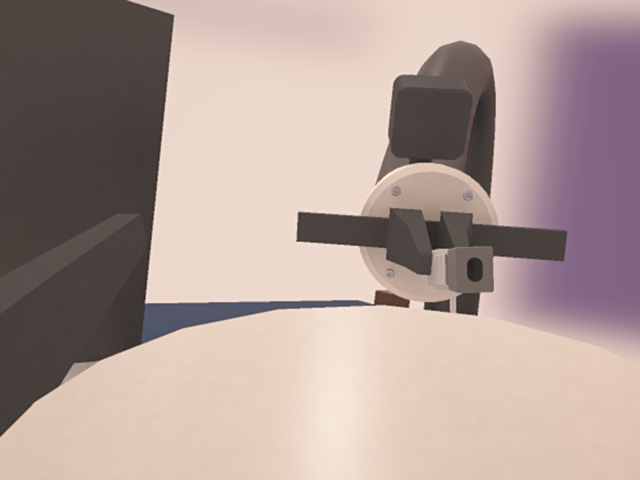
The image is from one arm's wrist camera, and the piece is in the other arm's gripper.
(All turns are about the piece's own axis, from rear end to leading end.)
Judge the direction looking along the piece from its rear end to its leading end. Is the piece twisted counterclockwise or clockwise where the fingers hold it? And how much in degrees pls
Clockwise, 5°
